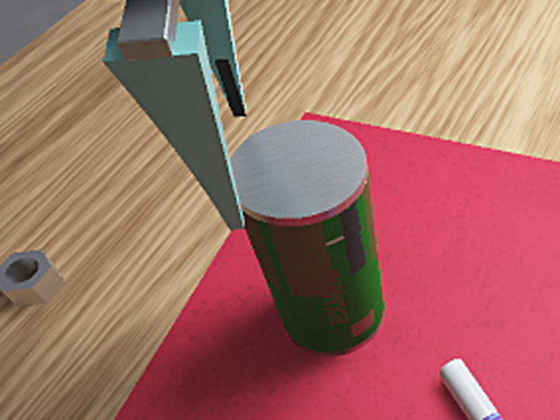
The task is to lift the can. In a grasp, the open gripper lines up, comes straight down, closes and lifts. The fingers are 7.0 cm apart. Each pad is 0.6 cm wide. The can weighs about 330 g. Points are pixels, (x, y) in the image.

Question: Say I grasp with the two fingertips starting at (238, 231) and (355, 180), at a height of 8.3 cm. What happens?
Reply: It's held firmly, and lifts cleanly.
